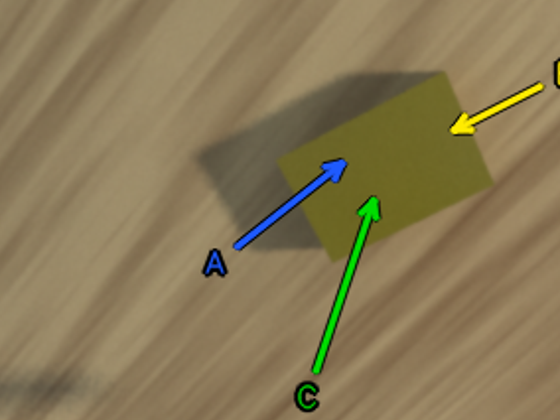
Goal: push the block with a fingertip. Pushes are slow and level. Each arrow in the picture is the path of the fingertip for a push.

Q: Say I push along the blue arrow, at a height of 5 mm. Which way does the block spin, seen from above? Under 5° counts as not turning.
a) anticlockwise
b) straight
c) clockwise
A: c
